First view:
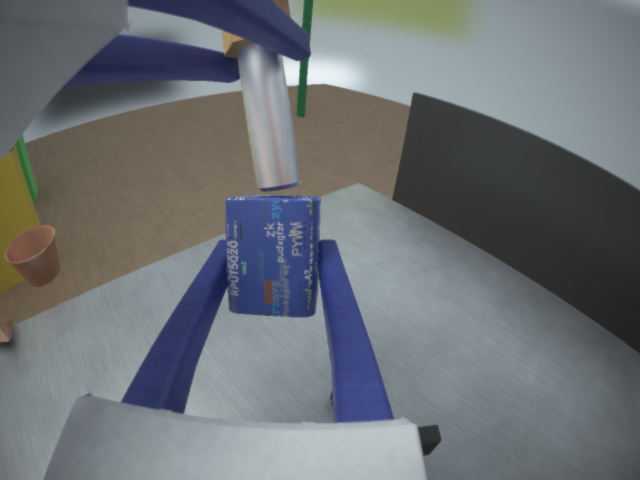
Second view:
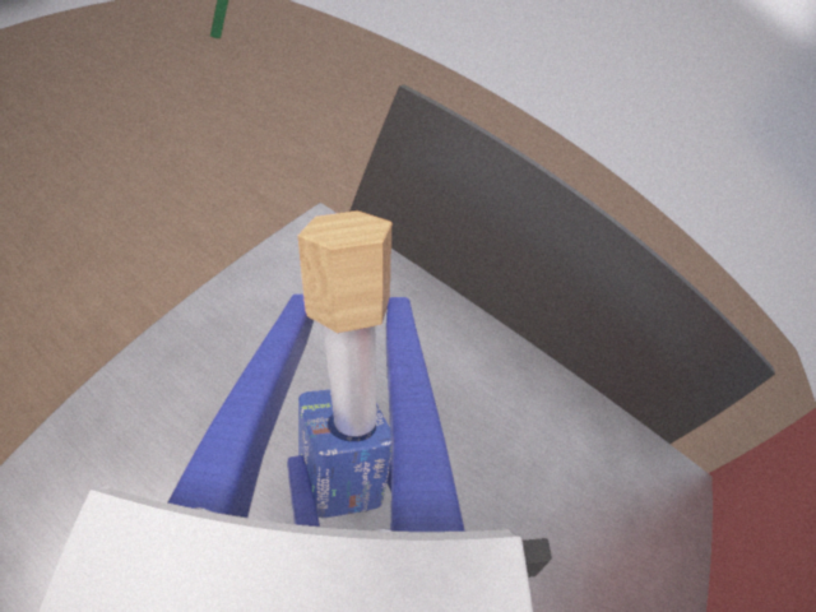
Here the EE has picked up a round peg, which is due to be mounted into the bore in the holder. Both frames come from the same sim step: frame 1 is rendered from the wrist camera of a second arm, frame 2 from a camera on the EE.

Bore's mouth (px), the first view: (278, 196)
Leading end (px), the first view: (280, 188)
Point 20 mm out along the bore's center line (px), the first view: (279, 154)
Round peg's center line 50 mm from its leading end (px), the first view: (263, 81)
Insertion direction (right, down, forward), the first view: [-0.02, 0.99, 0.16]
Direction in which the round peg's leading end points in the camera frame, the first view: [0.15, 0.95, 0.26]
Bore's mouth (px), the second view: (351, 424)
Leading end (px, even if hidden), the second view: (355, 422)
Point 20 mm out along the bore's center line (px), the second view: (354, 393)
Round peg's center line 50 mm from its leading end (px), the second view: (350, 342)
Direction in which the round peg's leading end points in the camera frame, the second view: [-0.03, 0.83, 0.56]
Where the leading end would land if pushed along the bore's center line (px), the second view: (354, 428)
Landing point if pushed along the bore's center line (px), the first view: (279, 197)
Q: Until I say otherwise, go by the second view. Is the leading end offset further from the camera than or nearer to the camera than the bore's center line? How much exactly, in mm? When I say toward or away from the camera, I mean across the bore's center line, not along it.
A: Nearer, 2 mm
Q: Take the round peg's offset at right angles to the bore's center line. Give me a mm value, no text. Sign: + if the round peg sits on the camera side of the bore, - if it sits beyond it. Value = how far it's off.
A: 2
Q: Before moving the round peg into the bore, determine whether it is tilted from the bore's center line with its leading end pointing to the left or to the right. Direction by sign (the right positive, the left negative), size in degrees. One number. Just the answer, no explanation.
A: 7
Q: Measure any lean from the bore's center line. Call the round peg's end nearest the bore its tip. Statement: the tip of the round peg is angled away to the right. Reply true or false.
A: true
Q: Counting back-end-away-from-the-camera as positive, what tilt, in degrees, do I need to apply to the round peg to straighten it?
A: 9 degrees
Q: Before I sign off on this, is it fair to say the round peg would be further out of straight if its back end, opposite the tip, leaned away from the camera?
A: No
